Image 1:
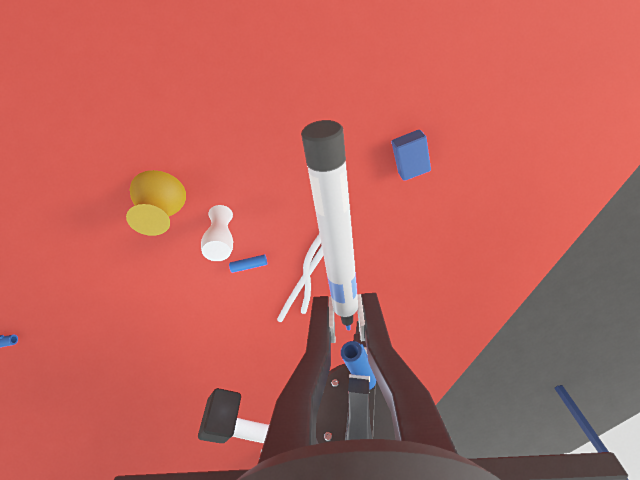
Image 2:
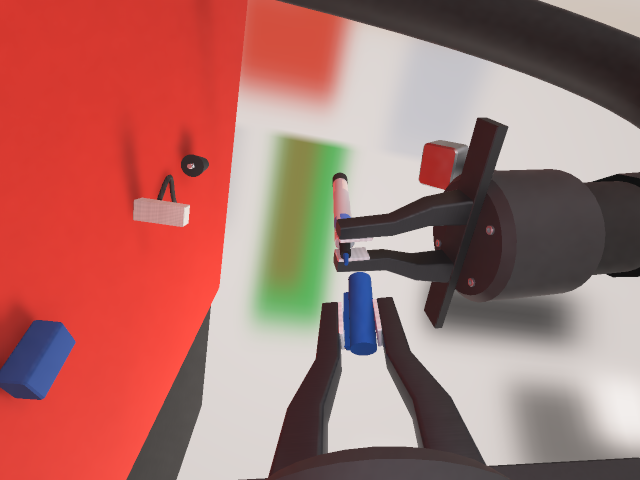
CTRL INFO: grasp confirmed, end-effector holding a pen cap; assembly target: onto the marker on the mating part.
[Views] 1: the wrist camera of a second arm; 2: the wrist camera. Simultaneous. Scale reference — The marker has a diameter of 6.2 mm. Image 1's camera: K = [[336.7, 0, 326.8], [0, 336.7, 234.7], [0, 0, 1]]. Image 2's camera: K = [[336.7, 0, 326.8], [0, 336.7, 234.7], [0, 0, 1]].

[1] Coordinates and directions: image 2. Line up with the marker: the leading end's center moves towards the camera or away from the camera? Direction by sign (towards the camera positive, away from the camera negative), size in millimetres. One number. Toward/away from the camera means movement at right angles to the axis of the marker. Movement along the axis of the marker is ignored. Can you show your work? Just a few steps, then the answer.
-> Image 2: leading end at (359, 278), marker at (346, 264)
Image 1: leading end at (351, 351), marker at (348, 328)
Let g be the gap along the axis, d the offset away from image 2's camera, and s the offset to the right in image 2
s ≈ 5.7 mm
In image 2 it looks 7.4 mm out along the axis: 0.63 g + 0.78 d - 0.02 s = 7.4
In image 1 it looks -0.2 mm across the axis (right is positive): 0.98 d - 0.22 s = -0.2
Solving: g = 10.6 mm, d = 1.1 mm
=> 1.1

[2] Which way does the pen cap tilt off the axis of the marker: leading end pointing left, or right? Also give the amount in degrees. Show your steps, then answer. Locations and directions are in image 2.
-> Leading end at (359, 278)
30 mm back along its center line: (362, 335)
If it were straight, that would be at (365, 328)
The difference has a component of 3.4 px left
At about 2.46 px/mm, that's 3.4 / 2.46 = 1.4 mm
Its tail end leans asin(1.4 / 30) = 3° that way, so its leading end points right
=> Right, 3 degrees

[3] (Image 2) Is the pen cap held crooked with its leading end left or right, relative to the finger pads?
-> Right

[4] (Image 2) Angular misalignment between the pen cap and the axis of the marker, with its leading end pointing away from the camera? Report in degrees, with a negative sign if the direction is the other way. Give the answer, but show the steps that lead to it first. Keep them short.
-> If it were straight, the pen cap would be seen about 42° from end-on
It's seen about 51° from end-on
Its tail end leans 51 - 42 = 9° away from the camera, so its leading end points towards the camera
=> -9

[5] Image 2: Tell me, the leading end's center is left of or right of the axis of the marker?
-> Right
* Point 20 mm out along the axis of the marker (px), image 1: (351, 349)
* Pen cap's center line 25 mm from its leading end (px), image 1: (362, 372)
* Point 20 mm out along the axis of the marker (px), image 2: (348, 292)
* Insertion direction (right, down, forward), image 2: [0.00, -0.56, 0.83]
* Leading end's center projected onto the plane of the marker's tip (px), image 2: (357, 264)
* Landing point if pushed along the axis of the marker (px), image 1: (349, 340)

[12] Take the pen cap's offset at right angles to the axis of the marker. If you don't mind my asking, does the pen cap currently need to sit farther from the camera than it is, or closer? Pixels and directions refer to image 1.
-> farther

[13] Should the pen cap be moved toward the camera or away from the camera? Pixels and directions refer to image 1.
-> away from the camera

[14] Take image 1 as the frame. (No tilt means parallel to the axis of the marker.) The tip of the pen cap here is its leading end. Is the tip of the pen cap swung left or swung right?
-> It's swung left.

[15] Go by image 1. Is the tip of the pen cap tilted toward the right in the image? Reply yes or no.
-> no
